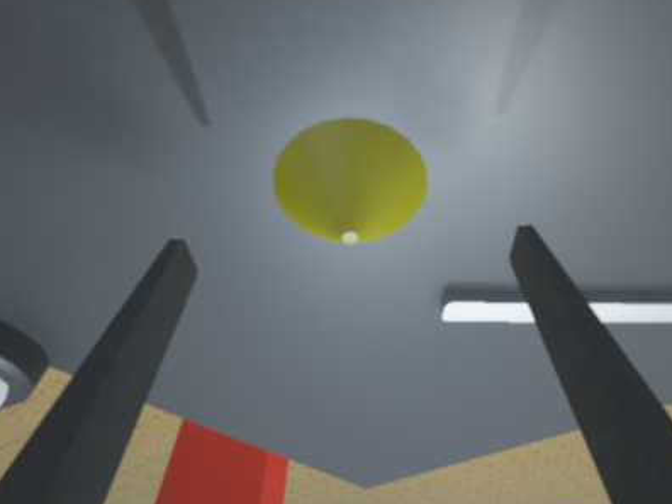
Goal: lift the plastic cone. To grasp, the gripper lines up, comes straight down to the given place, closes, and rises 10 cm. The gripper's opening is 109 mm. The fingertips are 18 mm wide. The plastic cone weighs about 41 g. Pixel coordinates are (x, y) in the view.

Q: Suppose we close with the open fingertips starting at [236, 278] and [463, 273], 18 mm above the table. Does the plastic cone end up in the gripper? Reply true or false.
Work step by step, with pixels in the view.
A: Way in: clear.
Between the pads: nothing. They close 13 mm to the side of it.
Answer: false
